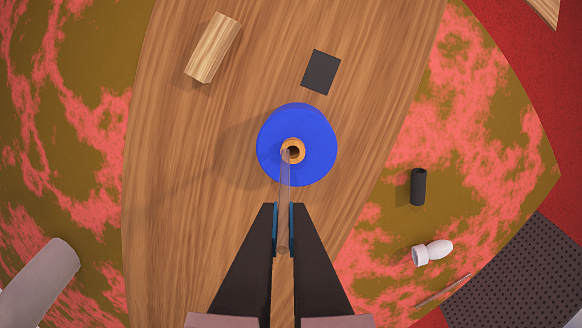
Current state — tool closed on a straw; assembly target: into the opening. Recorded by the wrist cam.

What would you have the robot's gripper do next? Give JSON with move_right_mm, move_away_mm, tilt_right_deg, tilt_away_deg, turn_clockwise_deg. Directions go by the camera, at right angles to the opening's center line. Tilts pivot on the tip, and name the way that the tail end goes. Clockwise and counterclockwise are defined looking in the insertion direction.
{"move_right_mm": 5.1, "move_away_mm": 1.4, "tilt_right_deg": -3, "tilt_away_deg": -8, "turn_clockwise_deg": 0}
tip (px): (285, 151)
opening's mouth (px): (292, 152)
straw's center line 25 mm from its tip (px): (284, 169)
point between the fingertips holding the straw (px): (283, 211)
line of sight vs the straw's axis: 25.3°
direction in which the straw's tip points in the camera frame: [0.01, -0.48, 0.88]
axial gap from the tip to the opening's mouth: 5.2 mm
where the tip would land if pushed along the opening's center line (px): (285, 149)
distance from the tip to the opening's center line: 5.2 mm
